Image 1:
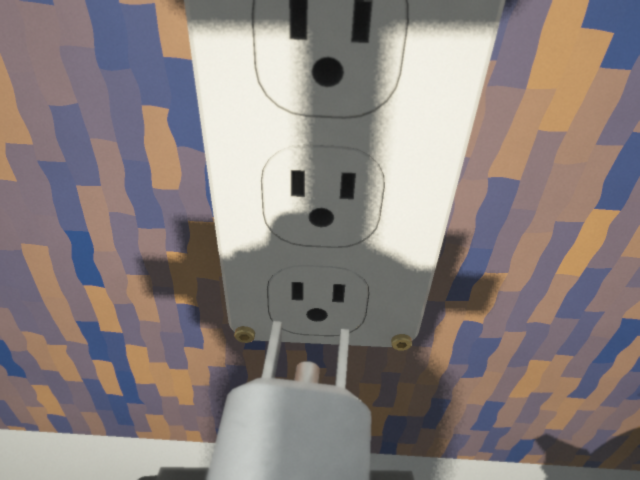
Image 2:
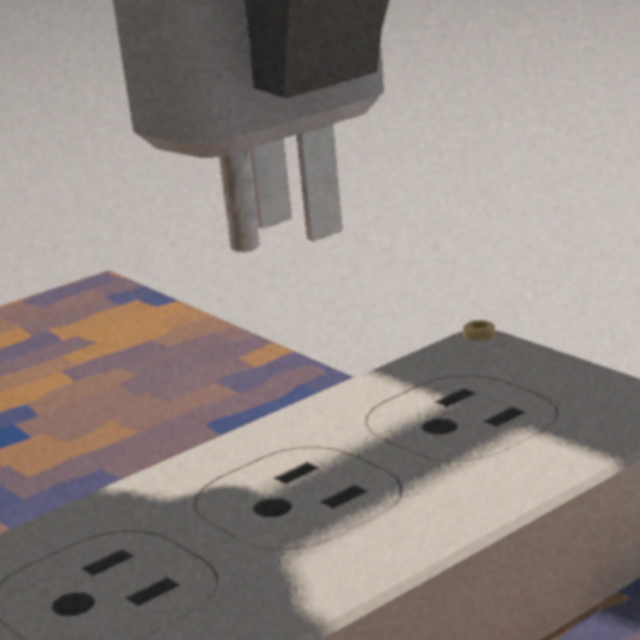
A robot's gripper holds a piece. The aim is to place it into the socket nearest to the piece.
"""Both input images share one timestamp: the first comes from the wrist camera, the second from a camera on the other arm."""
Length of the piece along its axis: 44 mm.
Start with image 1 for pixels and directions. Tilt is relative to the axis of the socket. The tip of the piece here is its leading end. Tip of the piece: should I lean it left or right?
Left.
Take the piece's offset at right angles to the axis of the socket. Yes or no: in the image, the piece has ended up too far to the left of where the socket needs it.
Yes
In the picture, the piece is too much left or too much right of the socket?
Too much left
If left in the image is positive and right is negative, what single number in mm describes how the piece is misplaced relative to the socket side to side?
+0.9 mm
